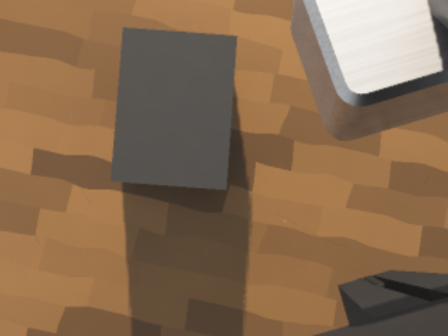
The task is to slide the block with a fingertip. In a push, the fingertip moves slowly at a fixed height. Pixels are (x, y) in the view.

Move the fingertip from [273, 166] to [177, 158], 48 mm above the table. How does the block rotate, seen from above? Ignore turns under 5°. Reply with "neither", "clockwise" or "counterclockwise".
clockwise
